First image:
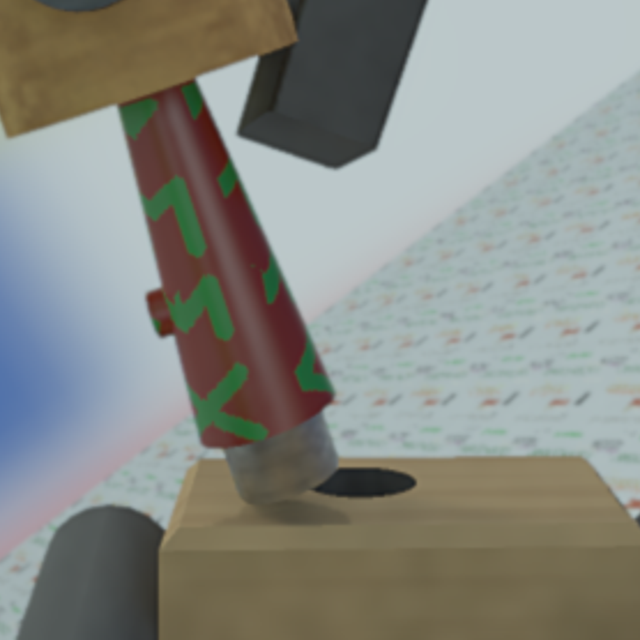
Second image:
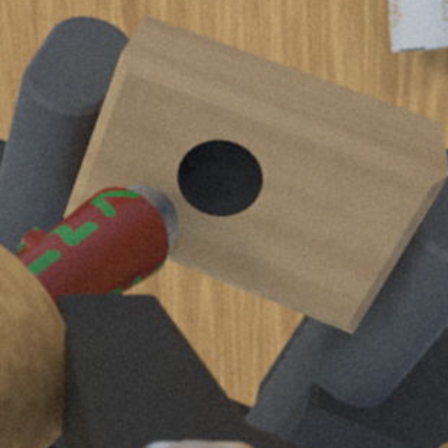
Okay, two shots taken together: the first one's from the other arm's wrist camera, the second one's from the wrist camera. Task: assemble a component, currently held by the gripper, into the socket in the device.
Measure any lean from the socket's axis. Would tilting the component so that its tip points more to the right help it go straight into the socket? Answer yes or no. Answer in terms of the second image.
no
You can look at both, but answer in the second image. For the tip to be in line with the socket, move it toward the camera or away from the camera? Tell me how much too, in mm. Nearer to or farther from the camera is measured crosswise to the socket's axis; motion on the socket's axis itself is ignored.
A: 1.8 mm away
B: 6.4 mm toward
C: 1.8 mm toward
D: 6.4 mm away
B
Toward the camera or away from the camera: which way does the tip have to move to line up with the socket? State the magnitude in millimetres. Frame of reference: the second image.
toward, 6.4 mm
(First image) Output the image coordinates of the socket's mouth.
[360, 481]
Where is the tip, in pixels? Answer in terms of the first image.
[290, 480]
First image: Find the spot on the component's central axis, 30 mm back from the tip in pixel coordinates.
[163, 112]
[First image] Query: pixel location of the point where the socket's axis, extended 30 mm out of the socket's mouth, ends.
[361, 116]
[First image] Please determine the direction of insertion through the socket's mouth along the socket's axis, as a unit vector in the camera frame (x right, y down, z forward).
[0.00, 1.00, -0.03]
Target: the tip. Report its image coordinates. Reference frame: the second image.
[147, 217]
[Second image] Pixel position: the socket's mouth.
[219, 178]
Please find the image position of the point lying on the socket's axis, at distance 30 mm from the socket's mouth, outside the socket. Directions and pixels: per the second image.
[175, 324]
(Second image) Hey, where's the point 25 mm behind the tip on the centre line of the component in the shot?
[16, 309]
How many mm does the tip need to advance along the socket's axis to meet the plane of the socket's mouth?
2.0 mm
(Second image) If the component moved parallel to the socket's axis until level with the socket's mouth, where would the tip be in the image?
[151, 209]
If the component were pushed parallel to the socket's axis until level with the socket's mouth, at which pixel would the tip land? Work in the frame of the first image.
[290, 506]
